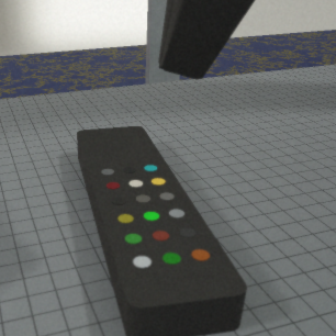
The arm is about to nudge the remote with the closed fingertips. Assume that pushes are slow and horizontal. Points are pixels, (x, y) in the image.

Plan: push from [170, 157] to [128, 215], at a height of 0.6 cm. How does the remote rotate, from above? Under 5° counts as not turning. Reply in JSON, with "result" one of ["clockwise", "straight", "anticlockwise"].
{"result": "anticlockwise"}
